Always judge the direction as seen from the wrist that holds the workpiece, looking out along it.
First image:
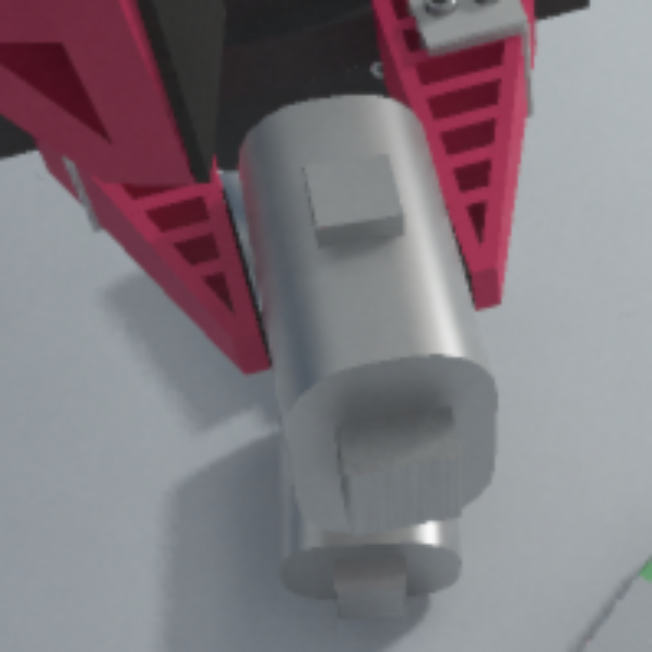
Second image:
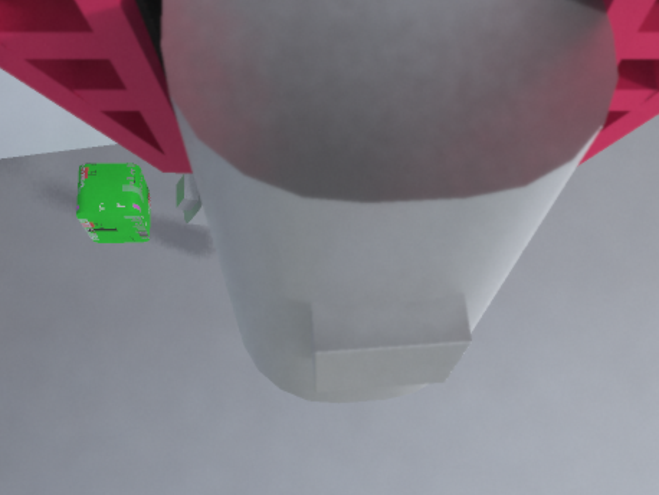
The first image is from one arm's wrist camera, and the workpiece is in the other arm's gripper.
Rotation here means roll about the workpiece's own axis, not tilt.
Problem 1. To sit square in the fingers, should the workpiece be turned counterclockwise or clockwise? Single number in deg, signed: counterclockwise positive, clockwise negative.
-5
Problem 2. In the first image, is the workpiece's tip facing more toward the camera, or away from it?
Toward
